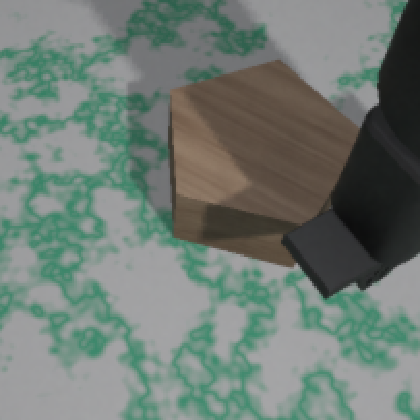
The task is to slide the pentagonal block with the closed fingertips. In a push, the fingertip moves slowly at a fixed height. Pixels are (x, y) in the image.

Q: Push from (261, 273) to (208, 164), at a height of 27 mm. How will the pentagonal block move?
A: It slides, and turns clockwise by about 25° (seen from above).
